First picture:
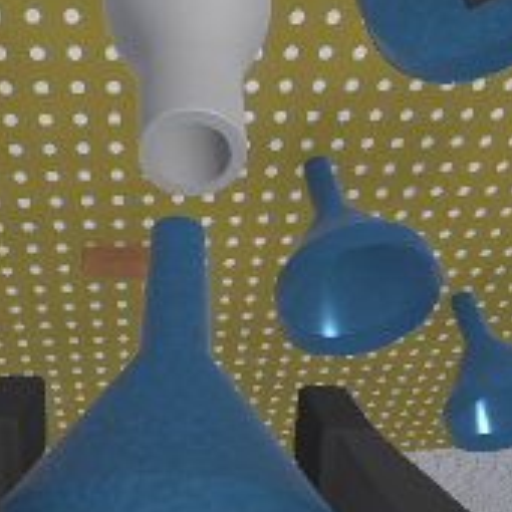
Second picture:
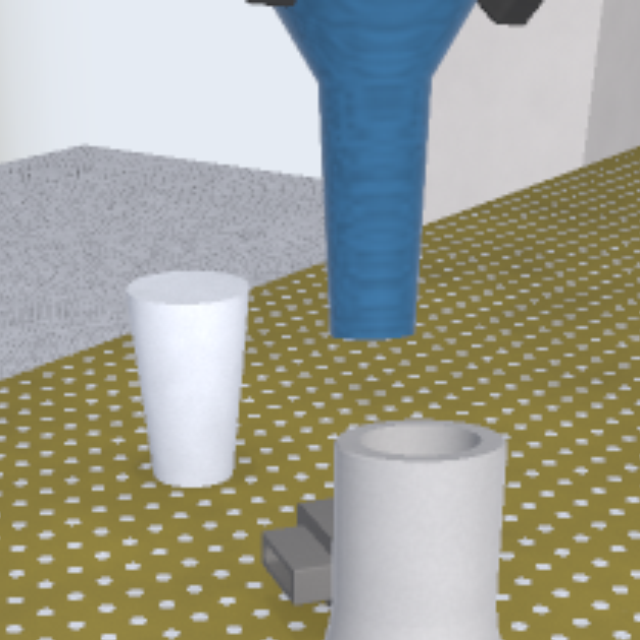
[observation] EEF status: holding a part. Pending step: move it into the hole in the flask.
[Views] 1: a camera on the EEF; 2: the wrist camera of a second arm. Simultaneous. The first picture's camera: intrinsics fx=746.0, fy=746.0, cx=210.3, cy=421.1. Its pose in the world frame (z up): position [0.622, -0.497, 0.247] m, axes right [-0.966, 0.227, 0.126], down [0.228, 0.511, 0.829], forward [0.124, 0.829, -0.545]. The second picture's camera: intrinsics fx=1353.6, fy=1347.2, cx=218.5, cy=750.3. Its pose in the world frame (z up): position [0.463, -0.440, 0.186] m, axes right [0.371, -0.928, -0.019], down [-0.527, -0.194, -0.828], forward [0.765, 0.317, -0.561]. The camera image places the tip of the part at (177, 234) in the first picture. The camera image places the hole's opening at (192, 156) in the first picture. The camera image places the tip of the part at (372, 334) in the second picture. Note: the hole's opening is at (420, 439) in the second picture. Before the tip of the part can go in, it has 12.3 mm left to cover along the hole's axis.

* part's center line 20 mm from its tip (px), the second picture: (373, 171)
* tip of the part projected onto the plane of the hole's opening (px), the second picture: (370, 425)
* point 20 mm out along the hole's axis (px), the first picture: (194, 230)
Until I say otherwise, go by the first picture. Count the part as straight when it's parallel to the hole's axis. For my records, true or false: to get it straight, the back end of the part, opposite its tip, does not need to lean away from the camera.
True
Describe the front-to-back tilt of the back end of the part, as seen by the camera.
Leaning away from the camera
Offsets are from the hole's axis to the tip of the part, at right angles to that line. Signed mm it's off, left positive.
3.3 mm
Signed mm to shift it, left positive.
-3.3 mm
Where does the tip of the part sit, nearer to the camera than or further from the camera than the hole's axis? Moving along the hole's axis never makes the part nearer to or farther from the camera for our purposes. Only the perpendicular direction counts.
further
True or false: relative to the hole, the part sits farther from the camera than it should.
True
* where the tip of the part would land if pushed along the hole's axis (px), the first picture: (177, 191)
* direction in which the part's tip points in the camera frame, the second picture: [0.04, 0.91, 0.41]
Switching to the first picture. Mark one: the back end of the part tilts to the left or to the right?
left
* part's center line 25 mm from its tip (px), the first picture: (174, 336)
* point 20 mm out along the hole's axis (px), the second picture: (426, 281)
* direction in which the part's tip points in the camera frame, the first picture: [0.01, -0.89, 0.45]
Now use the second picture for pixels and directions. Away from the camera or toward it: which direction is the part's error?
Away from the camera.
